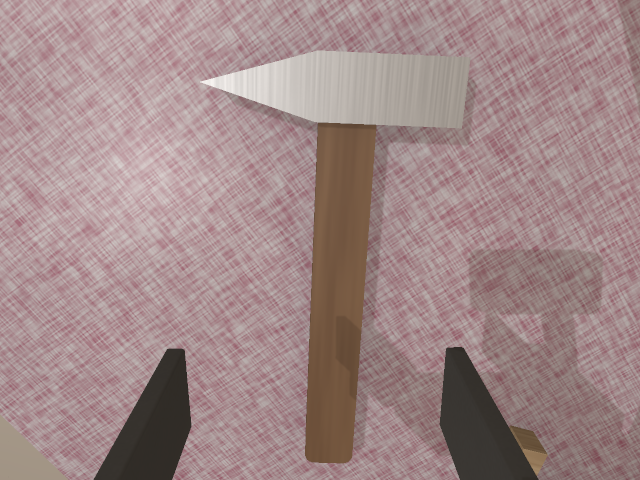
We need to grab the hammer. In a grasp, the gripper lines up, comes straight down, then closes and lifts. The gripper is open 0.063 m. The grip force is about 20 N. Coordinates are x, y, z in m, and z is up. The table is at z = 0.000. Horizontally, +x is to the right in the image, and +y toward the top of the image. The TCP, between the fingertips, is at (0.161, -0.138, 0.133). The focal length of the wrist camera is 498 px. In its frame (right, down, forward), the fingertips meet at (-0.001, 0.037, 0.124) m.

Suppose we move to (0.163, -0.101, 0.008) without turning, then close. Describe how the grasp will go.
It's held firmly, and lifts cleanly.

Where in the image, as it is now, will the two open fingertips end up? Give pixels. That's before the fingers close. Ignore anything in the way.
(252, 164) and (386, 164)

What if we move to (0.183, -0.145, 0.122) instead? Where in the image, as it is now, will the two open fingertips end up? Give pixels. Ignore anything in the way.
(281, 383) and (508, 382)

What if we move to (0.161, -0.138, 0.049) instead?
(238, 268) and (391, 268)

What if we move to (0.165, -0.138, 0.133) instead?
(208, 386) and (460, 385)

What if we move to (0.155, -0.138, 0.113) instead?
(185, 345) and (403, 344)

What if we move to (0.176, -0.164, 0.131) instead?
(255, 468) and (489, 466)

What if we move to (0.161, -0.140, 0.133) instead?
(190, 394) and (440, 392)

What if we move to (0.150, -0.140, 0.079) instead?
(195, 304) and (373, 303)

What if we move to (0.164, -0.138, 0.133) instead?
(202, 386) and (454, 385)
